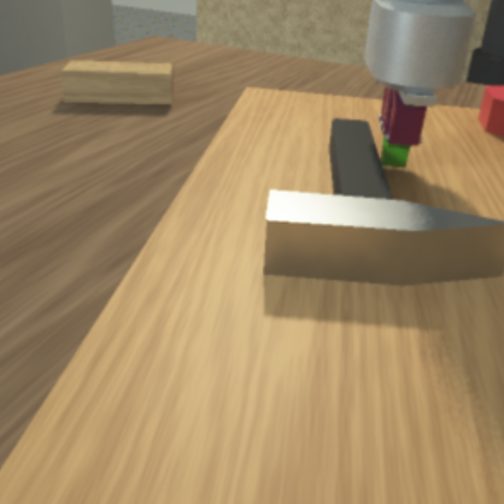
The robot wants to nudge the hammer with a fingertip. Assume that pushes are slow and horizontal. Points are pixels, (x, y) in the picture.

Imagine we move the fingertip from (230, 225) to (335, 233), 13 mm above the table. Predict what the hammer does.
It slides along with almost no turn.
